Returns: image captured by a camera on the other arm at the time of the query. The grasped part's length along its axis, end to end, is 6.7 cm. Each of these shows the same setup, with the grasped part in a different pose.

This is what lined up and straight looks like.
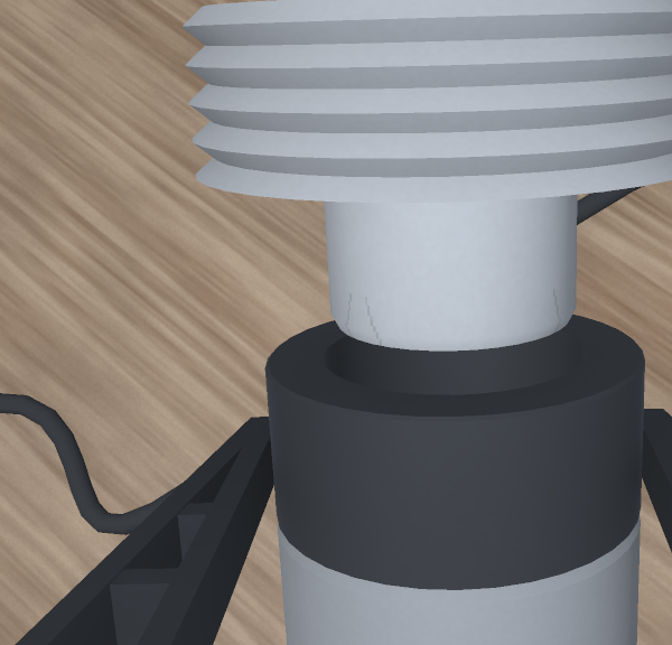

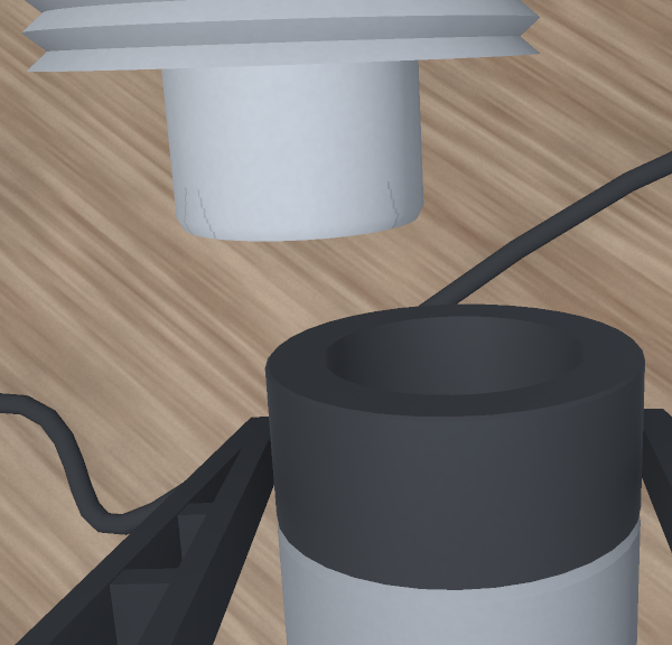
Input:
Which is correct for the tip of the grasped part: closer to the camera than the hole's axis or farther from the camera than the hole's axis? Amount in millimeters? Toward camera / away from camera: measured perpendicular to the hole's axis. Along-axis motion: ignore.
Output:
Farther, 4 mm
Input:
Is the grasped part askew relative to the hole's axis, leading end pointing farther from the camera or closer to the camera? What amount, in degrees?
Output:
Closer, 1°
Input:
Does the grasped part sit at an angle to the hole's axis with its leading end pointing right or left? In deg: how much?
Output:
0°
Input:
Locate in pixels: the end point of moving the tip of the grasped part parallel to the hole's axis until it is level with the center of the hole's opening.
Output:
x=310, y=347
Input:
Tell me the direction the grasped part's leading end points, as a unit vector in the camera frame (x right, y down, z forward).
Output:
[0.03, 0.96, 0.27]

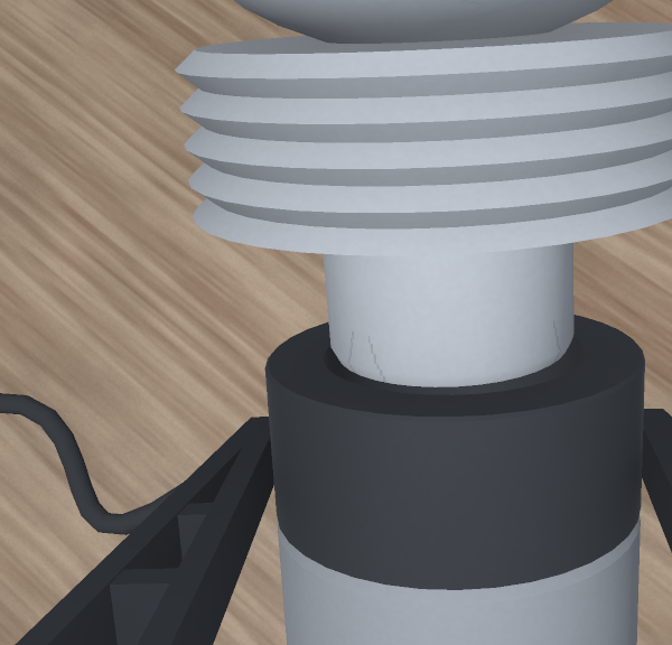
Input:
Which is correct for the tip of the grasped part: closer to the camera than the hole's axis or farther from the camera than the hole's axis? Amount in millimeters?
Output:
0 mm
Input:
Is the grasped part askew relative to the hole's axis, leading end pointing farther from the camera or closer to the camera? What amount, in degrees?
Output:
Farther, 2°
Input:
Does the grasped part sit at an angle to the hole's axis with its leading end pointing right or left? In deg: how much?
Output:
Right, 1°
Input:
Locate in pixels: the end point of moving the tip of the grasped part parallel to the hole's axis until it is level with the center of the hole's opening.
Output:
x=452, y=350
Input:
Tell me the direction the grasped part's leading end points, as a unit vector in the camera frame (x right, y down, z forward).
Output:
[0.05, 0.95, 0.32]

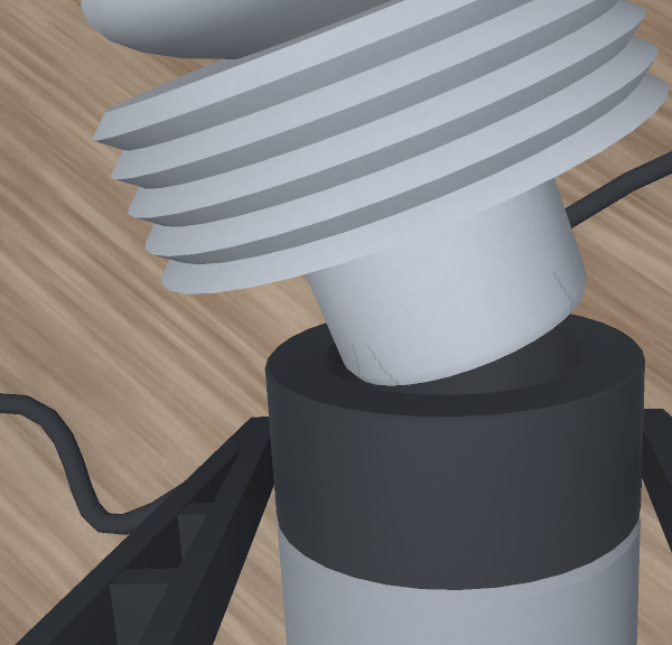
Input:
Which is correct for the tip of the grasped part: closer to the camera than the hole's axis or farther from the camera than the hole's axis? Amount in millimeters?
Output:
Closer, 6 mm
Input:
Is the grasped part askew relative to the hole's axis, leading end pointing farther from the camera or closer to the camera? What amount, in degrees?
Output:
Farther, 4°
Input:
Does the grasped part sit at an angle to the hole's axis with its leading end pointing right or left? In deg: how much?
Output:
Right, 19°
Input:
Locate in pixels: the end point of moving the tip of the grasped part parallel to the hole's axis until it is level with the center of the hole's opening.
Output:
x=467, y=366
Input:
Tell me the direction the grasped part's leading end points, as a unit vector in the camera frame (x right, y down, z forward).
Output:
[0.35, 0.88, 0.33]

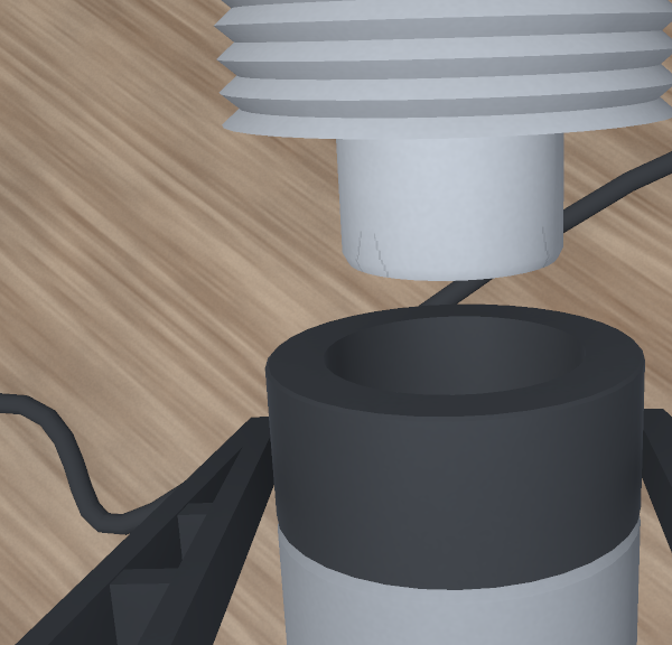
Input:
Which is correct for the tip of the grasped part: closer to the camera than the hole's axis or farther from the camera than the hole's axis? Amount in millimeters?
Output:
Farther, 16 mm
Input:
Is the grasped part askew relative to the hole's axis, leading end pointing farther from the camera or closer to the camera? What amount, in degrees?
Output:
0°
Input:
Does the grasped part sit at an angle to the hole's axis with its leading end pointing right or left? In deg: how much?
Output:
0°
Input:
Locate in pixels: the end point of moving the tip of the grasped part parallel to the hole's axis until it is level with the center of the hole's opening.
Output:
x=454, y=317
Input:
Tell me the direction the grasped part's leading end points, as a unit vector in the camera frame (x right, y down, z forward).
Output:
[0.03, 0.96, 0.28]

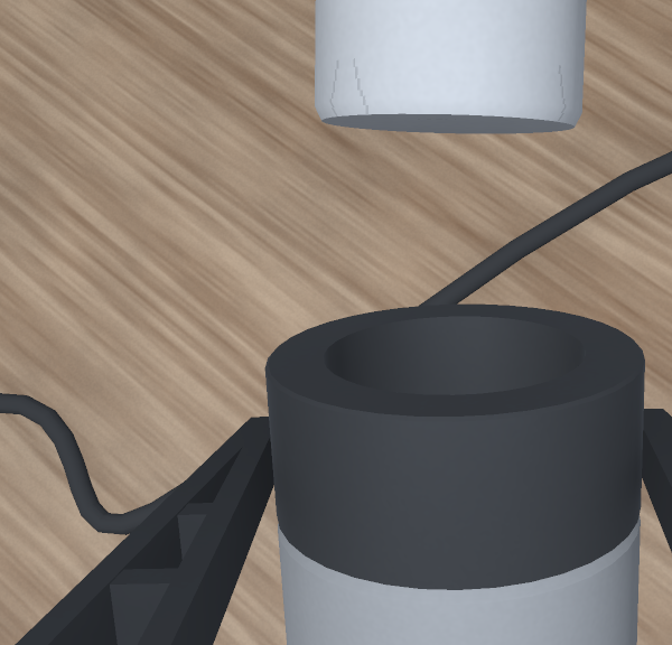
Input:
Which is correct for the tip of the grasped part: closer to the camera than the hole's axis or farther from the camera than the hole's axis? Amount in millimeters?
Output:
Closer, 4 mm
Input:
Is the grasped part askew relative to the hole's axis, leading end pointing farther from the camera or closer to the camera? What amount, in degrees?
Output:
Closer, 9°
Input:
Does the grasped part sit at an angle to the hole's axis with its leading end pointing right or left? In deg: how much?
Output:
Left, 3°
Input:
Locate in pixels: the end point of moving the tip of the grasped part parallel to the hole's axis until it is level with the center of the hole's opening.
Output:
x=454, y=360
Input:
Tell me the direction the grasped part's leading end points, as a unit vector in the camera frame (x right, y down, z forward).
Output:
[-0.02, 0.99, 0.13]

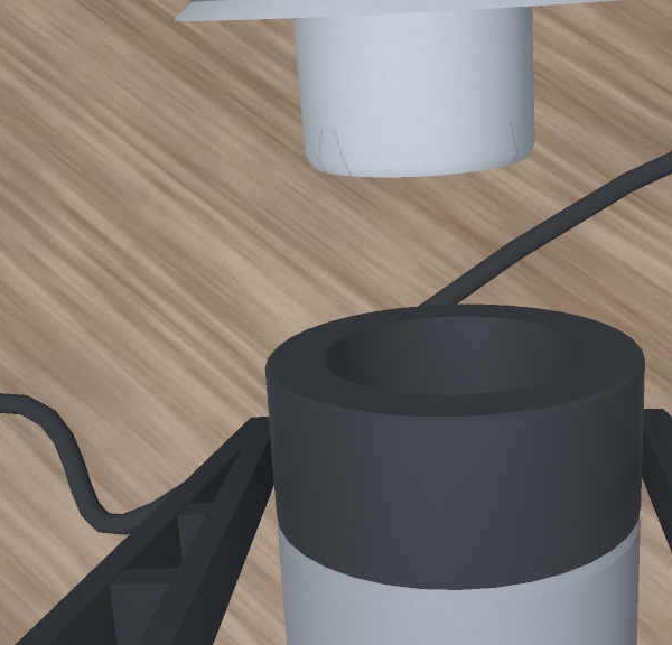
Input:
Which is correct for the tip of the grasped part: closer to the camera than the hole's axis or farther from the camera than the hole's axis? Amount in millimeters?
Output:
Farther, 14 mm
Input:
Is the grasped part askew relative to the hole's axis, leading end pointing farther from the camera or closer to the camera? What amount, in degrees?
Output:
Farther, 2°
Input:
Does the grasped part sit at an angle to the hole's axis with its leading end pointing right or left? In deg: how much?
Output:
Right, 1°
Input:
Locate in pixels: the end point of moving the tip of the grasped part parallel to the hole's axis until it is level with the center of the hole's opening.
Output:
x=426, y=320
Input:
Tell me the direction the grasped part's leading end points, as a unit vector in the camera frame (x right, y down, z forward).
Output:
[0.05, 0.95, 0.32]

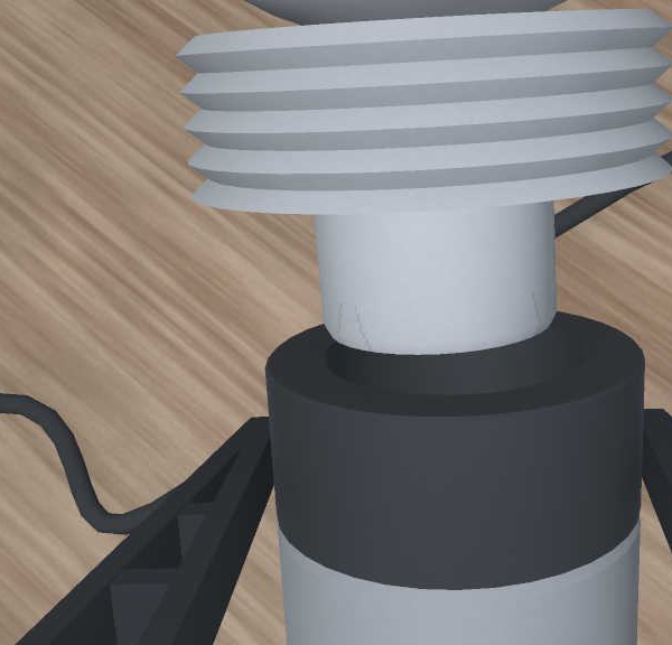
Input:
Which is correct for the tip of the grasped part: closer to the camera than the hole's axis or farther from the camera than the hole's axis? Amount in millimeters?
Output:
Farther, 6 mm
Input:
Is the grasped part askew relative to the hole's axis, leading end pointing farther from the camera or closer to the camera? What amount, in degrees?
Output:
Closer, 1°
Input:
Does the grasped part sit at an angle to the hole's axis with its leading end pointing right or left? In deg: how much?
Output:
Right, 2°
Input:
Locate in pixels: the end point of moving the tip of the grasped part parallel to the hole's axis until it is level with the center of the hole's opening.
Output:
x=441, y=337
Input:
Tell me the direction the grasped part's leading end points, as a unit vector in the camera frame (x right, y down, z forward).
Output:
[0.06, 0.96, 0.26]
